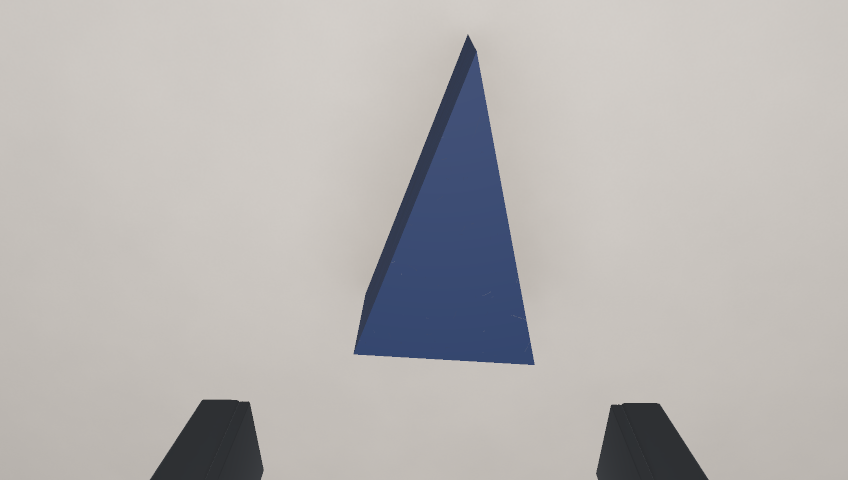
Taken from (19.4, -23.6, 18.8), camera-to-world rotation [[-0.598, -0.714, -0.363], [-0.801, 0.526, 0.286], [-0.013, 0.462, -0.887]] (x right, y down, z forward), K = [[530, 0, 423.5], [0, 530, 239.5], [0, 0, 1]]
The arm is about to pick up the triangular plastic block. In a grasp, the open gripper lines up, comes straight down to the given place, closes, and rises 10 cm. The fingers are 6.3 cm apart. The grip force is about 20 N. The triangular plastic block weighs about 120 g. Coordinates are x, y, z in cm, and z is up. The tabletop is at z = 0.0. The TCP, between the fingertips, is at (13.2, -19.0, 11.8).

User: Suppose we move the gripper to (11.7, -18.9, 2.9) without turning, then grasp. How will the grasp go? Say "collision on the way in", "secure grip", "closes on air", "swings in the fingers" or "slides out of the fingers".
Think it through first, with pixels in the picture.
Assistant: Open fingertips: (360, 258) and (544, 259)
Their height above the table: 2.9 cm
Way in: clear.
The fingers overlap it by 1.0 cm from their tips.
Width at the pads: 4.7 cm
Once gripped, the pads press on it about 15° from head-on.
Weight: about 120 g
Center of mass: (451, 247), 0.1 cm horizontally from the middle of where it's gripped
The pads can hold that.
Answer: secure grip
